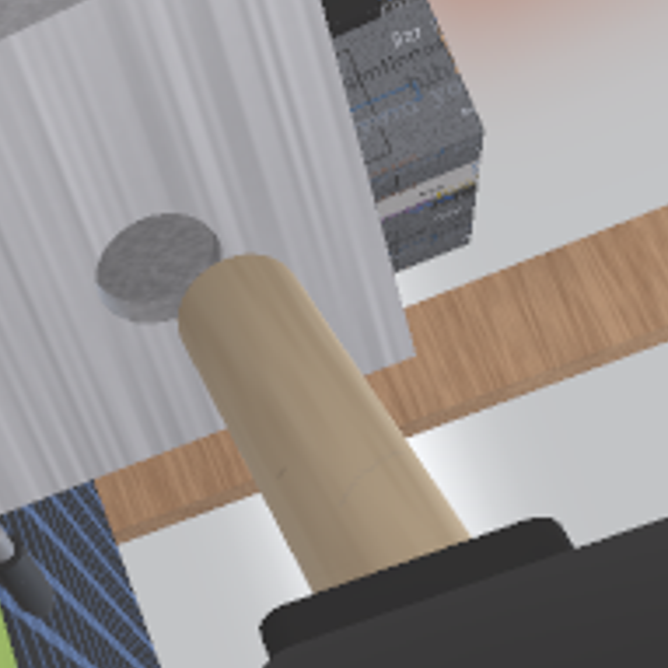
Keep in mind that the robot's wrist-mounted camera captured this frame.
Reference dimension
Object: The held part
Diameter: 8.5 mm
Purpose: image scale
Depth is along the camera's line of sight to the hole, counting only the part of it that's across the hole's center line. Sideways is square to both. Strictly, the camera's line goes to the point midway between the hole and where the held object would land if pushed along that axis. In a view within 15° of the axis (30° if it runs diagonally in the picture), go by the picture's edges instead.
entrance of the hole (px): (158, 269)
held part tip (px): (239, 311)
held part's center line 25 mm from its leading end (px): (353, 503)
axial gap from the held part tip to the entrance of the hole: 11.2 mm
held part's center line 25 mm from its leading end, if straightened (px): (341, 543)
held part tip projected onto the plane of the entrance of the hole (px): (203, 229)

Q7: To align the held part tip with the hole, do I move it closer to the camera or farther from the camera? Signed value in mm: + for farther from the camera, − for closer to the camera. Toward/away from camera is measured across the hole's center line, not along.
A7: 1.7

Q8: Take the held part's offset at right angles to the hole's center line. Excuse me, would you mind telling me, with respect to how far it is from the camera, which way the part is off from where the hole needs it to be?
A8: Too near the camera

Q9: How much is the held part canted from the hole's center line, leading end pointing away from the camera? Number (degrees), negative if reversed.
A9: 6

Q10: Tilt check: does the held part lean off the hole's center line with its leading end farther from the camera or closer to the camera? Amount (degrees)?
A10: farther, 6°
